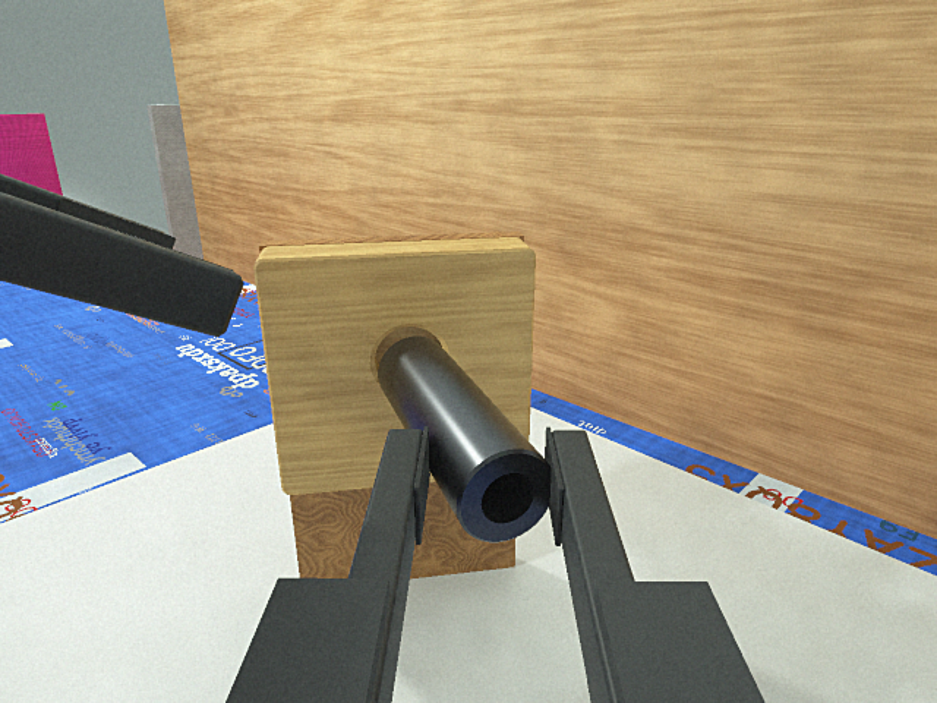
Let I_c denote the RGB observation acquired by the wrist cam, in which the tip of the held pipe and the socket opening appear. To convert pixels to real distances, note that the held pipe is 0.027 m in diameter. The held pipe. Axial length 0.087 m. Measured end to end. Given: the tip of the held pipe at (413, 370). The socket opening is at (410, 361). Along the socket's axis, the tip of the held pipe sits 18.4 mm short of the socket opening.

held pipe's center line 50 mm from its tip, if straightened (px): (427, 436)
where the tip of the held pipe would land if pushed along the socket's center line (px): (409, 352)
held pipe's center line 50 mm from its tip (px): (459, 431)
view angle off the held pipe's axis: 27°
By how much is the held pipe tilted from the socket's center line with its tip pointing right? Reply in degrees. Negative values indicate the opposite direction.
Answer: -11
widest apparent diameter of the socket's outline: 70 px
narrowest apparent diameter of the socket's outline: 64 px
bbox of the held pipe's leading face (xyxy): [377, 336, 448, 404]
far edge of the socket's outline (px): (416, 392)
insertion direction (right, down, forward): [-0.16, -0.37, 0.92]
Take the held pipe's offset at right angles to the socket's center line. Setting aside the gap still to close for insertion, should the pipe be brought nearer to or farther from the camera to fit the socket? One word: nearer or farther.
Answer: farther
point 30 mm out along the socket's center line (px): (417, 393)
